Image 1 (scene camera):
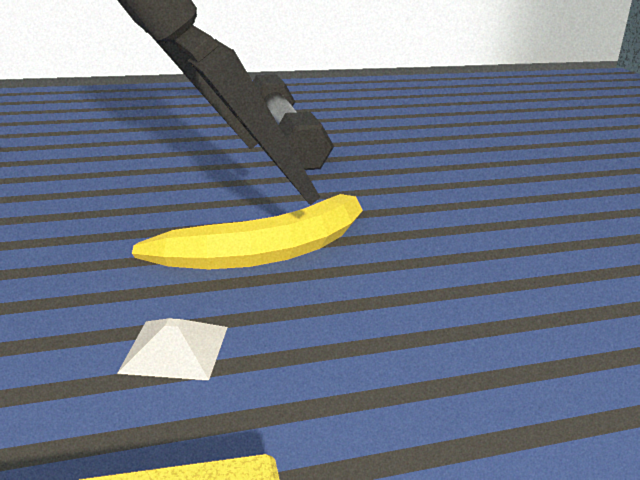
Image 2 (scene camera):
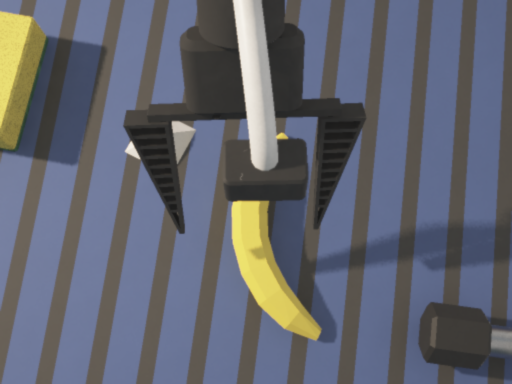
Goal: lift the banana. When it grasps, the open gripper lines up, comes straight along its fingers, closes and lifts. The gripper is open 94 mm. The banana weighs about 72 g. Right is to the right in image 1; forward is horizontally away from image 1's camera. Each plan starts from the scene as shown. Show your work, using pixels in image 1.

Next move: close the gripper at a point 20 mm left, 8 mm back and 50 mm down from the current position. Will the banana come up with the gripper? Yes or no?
Open fingertips: [226, 218] and [275, 282]
Their height above the table: 10 mm
Way in: clear.
The fingers overlap it by 20 mm from their tips.
Width at the pads: 29 mm
Once gripped, the pads press on it about 5° from head-on.
Weight: about 72 g
Center of mass: [275, 233]
The pads can hold that.
Answer: Yes

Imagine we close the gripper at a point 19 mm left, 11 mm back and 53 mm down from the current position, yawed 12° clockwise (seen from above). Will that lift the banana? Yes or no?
Open fingertips: [241, 222] and [260, 292]
Their height above the table: 7 mm
Way in: clear.
The fingers overlap it by 24 mm from their tips.
Width at the pads: 28 mm
Once gripped, the pads press on it about 10° from head-on.
Weight: about 72 g
Center of mass: [275, 233]
The pads can hold that.
Answer: Yes
